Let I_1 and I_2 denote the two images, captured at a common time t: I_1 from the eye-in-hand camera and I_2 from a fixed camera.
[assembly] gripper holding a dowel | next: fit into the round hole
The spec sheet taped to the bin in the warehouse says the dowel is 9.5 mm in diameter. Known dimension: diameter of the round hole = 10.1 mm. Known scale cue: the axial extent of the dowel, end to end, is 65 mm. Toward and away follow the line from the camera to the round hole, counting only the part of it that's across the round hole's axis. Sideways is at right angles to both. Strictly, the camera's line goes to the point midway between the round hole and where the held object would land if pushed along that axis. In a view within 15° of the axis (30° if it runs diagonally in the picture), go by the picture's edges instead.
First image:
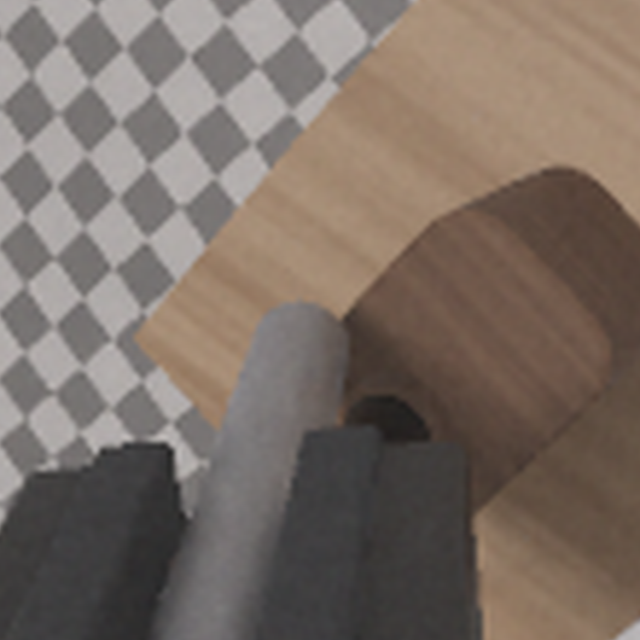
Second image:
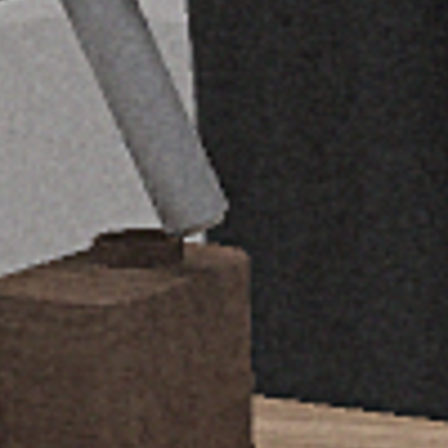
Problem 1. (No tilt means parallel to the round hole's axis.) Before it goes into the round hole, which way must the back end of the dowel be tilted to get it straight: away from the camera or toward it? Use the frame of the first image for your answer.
The back end must be tilted 14.3° away from the camera.
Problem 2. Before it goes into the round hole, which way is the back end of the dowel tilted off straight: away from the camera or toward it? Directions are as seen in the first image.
The back end is tilted 14.3° toward the camera.
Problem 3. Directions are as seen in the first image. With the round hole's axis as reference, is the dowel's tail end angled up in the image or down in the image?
Down
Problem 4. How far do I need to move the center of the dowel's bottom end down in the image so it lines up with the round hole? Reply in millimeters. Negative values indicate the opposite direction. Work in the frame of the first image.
13.0
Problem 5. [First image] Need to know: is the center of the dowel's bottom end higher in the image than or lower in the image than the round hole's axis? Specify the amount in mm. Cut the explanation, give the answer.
Higher, 13.0 mm
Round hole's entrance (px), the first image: (385, 442)
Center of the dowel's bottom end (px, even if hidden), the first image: (302, 341)
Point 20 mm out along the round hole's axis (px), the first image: (295, 511)
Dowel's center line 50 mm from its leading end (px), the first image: (232, 599)
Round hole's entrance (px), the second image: (137, 237)
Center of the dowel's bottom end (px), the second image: (200, 228)
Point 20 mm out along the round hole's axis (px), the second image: (131, 98)
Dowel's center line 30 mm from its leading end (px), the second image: (111, 29)
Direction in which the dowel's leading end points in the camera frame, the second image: [0.36, 0.89, 0.27]
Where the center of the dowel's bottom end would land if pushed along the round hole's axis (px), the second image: (201, 250)
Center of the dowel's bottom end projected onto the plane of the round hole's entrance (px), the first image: (316, 333)
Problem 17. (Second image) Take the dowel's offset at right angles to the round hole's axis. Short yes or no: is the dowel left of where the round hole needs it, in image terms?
No
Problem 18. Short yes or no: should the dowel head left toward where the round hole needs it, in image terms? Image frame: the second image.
Yes
